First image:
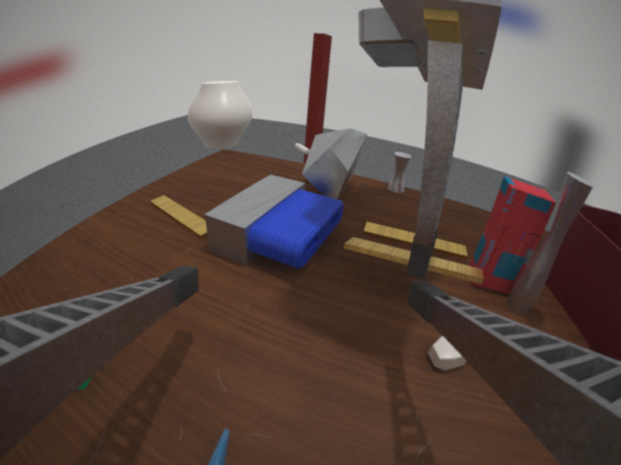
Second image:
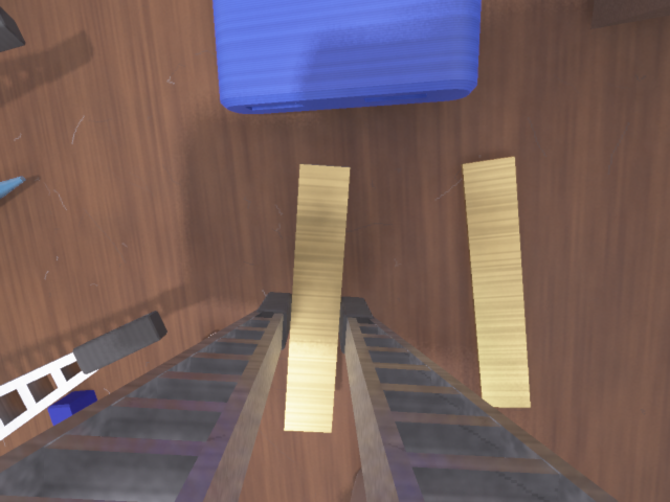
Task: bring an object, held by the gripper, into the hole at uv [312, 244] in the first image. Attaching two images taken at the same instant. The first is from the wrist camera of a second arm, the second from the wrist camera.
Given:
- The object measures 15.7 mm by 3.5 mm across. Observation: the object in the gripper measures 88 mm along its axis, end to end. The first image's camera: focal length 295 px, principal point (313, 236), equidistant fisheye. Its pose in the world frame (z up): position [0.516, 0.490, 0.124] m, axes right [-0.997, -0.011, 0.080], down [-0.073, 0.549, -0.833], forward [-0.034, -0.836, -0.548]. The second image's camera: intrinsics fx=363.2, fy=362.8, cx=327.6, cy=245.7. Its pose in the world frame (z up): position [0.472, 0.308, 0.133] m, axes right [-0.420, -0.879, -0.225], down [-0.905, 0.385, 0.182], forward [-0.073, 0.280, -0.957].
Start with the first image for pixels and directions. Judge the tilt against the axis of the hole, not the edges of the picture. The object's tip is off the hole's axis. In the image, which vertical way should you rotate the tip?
Up

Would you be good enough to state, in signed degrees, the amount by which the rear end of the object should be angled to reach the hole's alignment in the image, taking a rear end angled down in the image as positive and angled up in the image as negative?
+3°

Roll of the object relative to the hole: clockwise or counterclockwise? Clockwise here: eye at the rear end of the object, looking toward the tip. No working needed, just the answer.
clockwise

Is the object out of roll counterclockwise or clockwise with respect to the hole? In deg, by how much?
clockwise, 14 degrees

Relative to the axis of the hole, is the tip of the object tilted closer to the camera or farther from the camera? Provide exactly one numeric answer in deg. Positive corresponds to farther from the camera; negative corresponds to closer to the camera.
+7

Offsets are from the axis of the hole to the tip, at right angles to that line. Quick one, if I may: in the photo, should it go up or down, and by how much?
Down, 8 mm

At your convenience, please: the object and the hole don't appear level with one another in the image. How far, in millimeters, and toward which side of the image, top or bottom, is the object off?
Toward the top, 8 mm

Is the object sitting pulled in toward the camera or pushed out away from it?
Pushed out away from the camera, 13 mm.

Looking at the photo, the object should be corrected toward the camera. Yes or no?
Yes
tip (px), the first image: (348, 242)
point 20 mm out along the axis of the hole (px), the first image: (342, 254)
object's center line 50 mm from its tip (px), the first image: (423, 261)
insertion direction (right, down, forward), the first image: [-0.91, -0.29, 0.31]
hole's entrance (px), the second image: (274, 106)
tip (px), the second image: (325, 166)
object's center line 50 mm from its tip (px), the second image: (315, 319)
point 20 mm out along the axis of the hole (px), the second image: (277, 171)
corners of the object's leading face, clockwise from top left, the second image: (300, 163), (350, 167), (349, 168), (300, 165)
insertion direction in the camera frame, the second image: [-0.02, -0.98, -0.18]
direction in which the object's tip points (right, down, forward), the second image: [0.07, -0.99, -0.09]
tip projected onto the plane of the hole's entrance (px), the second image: (323, 103)
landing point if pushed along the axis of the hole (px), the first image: (322, 234)

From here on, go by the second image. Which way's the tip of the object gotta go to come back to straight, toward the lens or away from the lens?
Toward

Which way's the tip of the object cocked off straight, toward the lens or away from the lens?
Away
